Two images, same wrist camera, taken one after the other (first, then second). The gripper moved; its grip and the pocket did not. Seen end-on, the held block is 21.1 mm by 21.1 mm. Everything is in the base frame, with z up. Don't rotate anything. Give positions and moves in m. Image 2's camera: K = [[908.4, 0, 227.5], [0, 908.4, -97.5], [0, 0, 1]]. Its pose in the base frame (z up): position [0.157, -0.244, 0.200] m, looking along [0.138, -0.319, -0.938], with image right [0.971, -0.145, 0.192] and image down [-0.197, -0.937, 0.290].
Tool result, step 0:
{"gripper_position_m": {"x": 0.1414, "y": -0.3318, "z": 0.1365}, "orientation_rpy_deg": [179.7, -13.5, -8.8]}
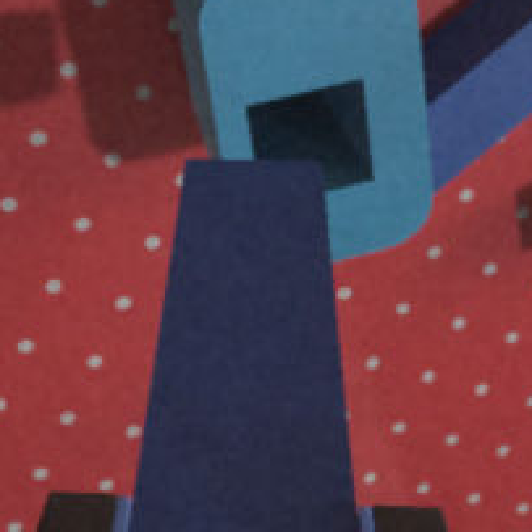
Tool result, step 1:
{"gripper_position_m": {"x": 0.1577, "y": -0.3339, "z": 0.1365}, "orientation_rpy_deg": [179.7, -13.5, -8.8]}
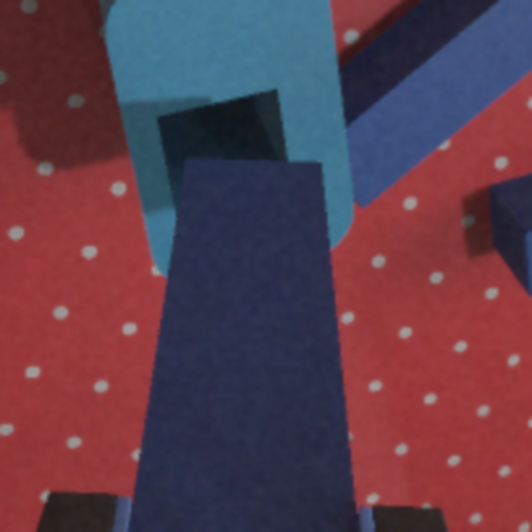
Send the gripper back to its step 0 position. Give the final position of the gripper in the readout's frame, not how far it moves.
{"x": 0.1414, "y": -0.3318, "z": 0.1365}
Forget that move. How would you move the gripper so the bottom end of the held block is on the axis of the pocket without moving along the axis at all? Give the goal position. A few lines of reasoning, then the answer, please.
Now at {"x": 0.1577, "y": -0.3339, "z": 0.1365}
Move by {"x": -0.0002, "y": -0.0043, "z": 0.0000}
x: 0.1577 - 0.0002 = 0.1575
y: -0.3339 - 0.0043 = -0.3382
z: 0.1365 + 0.0000 = 0.1365
So: {"x": 0.1575, "y": -0.3382, "z": 0.1365}
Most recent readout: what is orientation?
[179.7, -13.5, -8.8]
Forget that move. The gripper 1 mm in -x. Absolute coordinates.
{"x": 0.1567, "y": -0.3339, "z": 0.1365}
